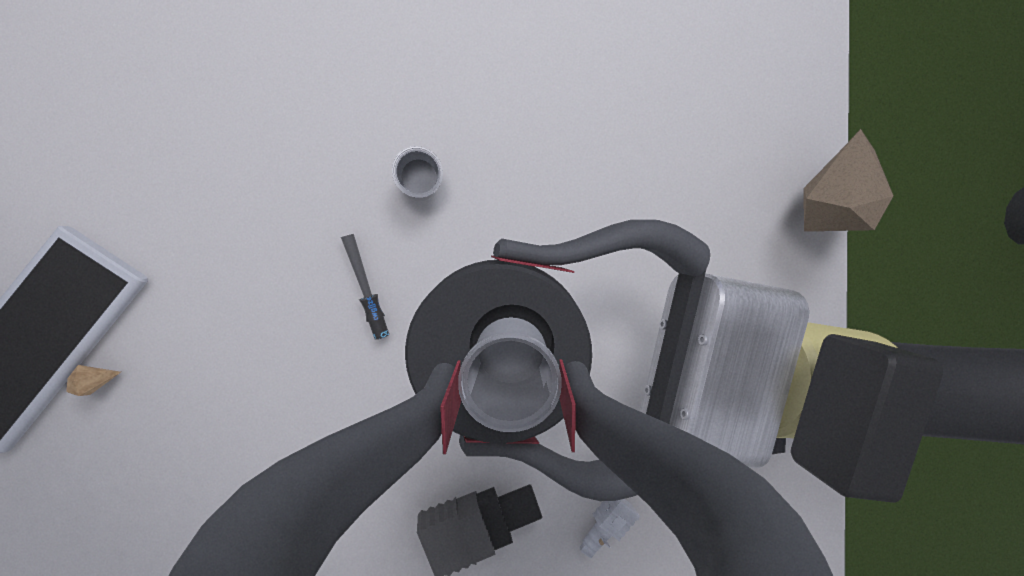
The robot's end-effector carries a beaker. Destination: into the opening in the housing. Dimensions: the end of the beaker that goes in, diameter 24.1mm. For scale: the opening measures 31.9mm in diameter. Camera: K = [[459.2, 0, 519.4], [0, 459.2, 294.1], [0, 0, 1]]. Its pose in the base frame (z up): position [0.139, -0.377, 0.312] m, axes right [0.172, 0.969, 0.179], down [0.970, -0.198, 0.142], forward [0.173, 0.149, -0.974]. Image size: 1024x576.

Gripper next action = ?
It's lined up and straight, so push it straight in.
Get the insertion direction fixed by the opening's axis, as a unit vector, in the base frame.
[-0.02, 0.18, -0.98]
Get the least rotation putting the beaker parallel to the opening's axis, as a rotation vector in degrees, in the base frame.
[0, 0, 0]
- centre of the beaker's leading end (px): [511, 351]
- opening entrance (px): [512, 346]
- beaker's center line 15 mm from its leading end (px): [510, 366]
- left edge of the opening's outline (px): [469, 344]
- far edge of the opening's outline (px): [510, 385]
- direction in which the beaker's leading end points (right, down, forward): [-0.01, -0.19, 0.98]
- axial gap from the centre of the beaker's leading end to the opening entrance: 14 mm
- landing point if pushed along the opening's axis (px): [511, 339]
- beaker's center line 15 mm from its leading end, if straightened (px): [510, 366]
